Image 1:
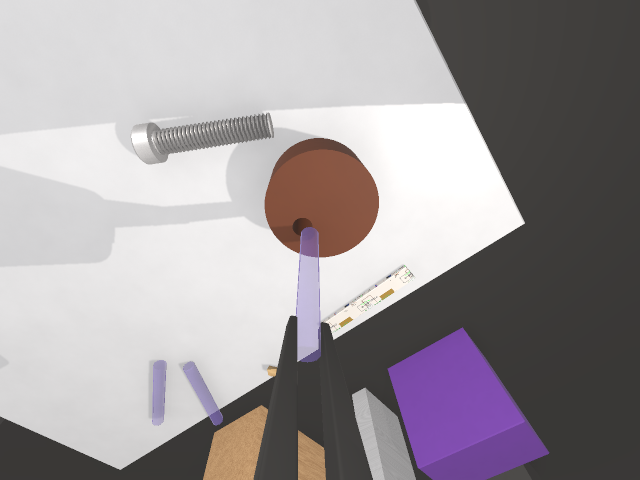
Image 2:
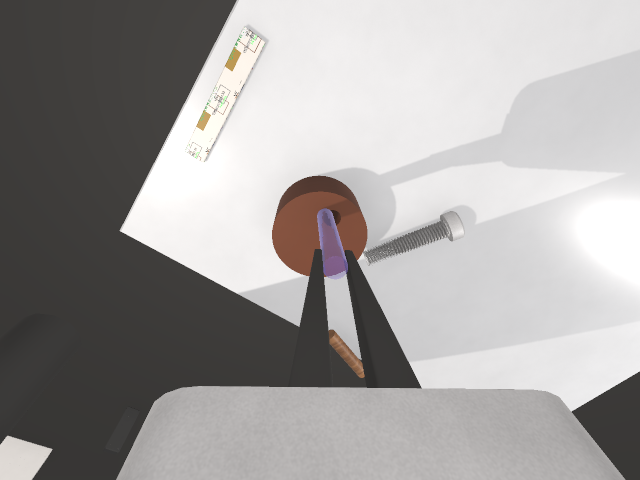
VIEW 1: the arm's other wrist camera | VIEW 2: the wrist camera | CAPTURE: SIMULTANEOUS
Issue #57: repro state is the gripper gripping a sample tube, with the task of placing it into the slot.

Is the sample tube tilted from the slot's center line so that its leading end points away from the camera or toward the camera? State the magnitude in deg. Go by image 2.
away, 7.5°
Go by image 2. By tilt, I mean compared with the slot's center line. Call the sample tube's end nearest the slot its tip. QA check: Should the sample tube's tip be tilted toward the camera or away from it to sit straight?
The tip should be tilted 7.5° toward the camera.
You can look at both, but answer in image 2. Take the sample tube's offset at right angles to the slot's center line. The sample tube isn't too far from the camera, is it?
No, it isn't.
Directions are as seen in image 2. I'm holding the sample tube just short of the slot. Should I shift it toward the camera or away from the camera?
I should shift it away from the camera.
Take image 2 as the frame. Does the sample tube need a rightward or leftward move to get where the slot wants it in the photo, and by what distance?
Rightward, 6.2 mm
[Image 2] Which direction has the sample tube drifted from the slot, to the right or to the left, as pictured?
It has drifted to the left.
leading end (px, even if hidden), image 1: (309, 233)
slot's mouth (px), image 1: (302, 227)
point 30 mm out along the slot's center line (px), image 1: (302, 244)
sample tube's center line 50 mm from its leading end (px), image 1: (308, 274)
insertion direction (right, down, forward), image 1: [-0.06, -0.46, 0.89]
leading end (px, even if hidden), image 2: (324, 215)
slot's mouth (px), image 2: (332, 218)
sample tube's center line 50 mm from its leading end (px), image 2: (328, 233)
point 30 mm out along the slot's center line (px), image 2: (334, 232)
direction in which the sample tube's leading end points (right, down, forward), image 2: [-0.04, -0.34, 0.94]
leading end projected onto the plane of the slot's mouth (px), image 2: (324, 214)
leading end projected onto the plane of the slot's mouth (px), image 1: (309, 232)
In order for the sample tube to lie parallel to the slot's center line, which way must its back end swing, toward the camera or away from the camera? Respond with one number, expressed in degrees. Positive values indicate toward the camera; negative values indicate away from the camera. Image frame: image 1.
7.2
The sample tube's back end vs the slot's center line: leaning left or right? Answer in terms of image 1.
left
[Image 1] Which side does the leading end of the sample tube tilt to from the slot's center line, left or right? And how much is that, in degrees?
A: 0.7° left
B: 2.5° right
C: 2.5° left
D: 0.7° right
B
